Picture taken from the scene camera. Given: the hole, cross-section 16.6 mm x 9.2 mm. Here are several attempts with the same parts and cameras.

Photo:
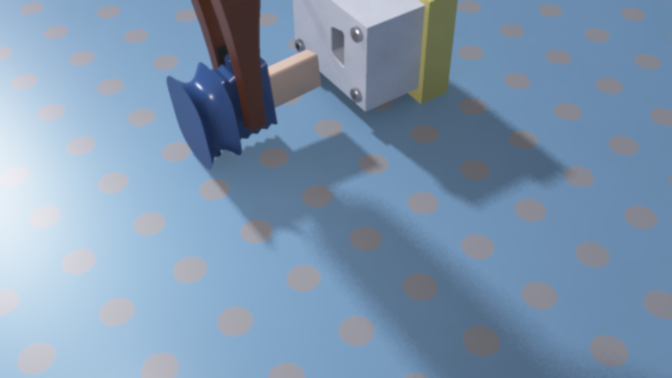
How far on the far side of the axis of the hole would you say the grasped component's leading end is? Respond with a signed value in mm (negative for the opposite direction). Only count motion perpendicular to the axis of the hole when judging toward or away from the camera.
3.1

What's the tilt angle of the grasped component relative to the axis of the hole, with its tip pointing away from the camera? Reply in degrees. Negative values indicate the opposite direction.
-2

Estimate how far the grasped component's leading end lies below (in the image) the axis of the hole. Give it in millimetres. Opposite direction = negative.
4.2

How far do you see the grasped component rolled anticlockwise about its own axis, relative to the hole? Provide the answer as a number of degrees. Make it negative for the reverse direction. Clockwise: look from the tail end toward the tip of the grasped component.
2

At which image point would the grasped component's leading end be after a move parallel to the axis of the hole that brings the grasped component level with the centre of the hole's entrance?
(337, 56)

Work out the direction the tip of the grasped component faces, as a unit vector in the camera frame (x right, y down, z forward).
[0.82, -0.44, 0.36]

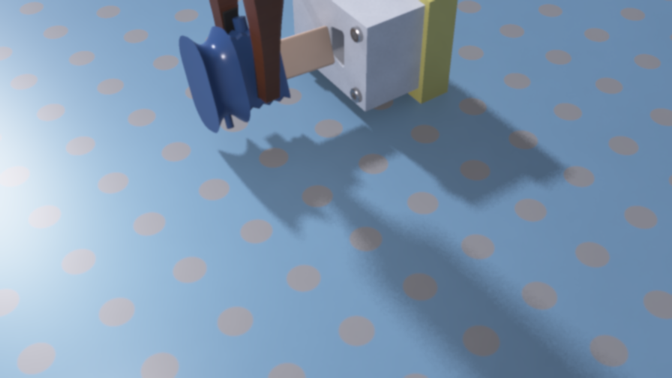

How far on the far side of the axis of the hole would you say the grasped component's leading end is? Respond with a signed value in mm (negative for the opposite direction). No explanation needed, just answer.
4.4

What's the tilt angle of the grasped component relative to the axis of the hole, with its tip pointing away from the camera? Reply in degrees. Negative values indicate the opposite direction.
-2

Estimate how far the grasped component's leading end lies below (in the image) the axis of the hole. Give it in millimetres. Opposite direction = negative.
-2.1

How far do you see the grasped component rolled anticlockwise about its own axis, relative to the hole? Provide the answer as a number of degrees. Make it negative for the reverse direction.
24

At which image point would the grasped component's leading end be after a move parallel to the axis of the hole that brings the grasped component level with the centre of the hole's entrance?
(330, 42)

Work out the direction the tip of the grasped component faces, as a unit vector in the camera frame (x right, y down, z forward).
[0.86, -0.35, 0.37]

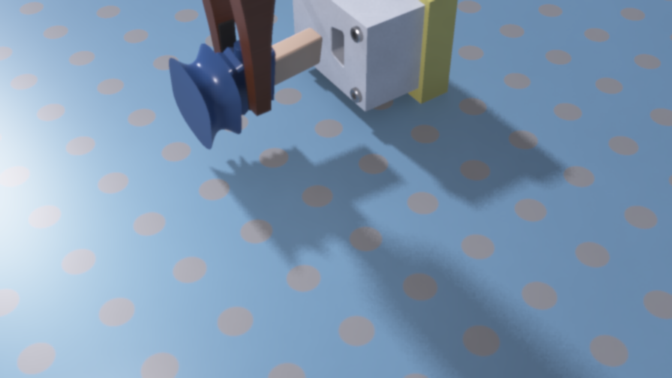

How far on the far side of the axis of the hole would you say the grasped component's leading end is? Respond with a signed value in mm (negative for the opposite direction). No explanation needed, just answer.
-2.5

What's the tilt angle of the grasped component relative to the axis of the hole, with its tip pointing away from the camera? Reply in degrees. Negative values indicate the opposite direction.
-1

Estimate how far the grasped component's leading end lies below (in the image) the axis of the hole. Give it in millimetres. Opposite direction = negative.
-3.8

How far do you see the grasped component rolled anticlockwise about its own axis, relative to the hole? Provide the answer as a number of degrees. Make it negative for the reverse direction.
-16

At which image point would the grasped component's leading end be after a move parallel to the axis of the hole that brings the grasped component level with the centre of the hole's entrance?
(336, 35)

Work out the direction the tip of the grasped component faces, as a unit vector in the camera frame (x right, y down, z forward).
[0.81, -0.47, 0.36]

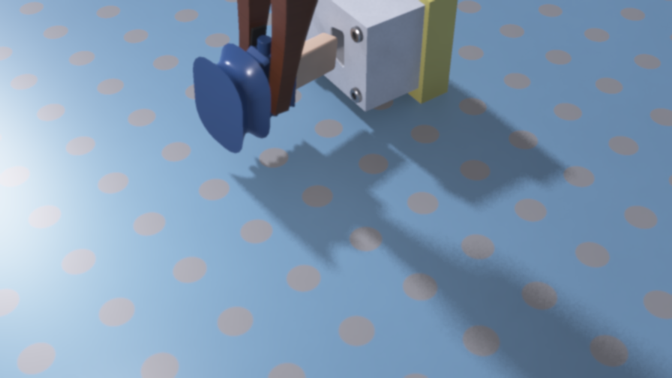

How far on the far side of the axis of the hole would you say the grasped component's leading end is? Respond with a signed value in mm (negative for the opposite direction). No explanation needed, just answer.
1.7

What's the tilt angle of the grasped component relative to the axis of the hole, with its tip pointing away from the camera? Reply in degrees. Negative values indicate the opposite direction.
9

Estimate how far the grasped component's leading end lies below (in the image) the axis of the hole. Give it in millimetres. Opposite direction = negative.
0.2

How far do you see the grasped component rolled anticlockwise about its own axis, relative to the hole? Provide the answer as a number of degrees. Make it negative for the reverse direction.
-5

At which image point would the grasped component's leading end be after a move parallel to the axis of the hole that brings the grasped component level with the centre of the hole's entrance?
(335, 46)

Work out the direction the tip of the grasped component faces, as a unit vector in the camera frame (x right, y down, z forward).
[0.72, -0.47, 0.51]

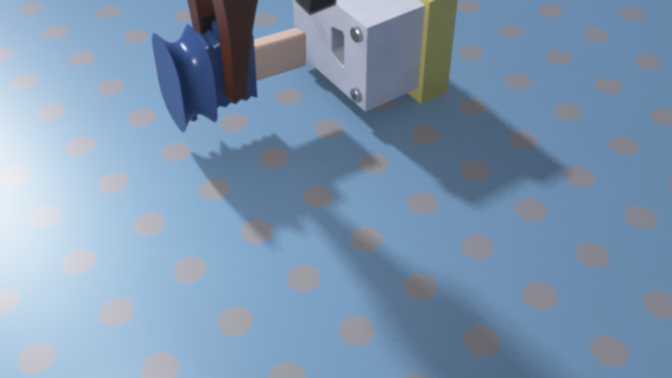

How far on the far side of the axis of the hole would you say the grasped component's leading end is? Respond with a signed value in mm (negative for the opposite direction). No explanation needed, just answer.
6.5

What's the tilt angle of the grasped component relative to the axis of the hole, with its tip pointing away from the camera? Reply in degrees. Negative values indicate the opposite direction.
-3

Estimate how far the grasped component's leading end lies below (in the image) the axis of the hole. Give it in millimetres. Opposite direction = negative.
-5.5

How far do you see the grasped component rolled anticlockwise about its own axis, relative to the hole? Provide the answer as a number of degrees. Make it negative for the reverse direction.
-1

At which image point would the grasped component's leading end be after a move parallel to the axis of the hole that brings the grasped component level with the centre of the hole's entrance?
(325, 35)

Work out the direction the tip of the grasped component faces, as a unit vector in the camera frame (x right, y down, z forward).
[0.87, -0.33, 0.36]
